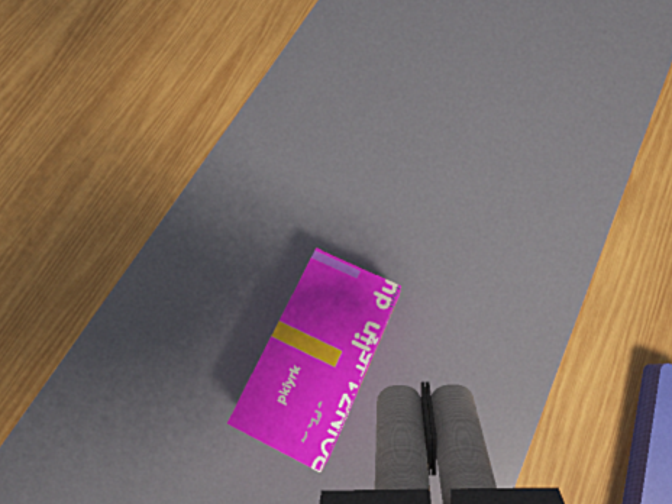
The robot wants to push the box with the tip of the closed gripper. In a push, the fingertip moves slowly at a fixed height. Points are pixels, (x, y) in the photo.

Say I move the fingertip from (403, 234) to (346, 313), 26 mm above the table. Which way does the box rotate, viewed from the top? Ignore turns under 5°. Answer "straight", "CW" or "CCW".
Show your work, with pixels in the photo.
In the photo, it goes mostly down.
The center of mass is at (322, 352).
The push's line passes through the center of mass.
Pushing down, through the center of mass, slides it with almost no turn.
Answer: straight
